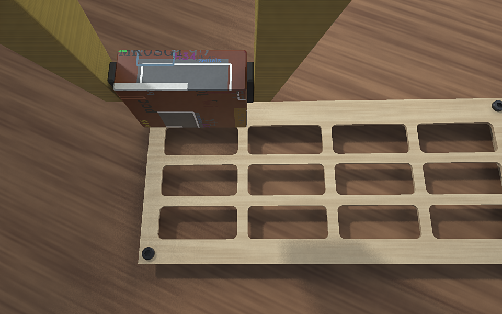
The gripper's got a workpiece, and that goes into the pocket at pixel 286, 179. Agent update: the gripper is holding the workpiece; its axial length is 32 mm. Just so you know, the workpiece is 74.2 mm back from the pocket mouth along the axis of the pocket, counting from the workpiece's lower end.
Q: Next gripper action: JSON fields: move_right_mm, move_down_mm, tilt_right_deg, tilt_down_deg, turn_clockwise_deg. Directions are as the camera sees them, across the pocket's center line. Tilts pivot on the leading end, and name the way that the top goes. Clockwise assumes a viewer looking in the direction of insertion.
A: {"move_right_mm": 40.2, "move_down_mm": 11.2, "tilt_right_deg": -2, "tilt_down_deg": 0, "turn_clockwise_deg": 0}
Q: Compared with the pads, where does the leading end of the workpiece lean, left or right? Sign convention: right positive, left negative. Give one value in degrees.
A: 0.0
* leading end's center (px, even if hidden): x=195, y=110
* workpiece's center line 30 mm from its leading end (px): x=181, y=71
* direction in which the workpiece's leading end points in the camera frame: [0.00, 0.29, 0.96]
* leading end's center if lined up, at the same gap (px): x=299, y=136
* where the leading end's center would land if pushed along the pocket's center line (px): x=217, y=161
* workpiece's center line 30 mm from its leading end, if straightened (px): x=178, y=71
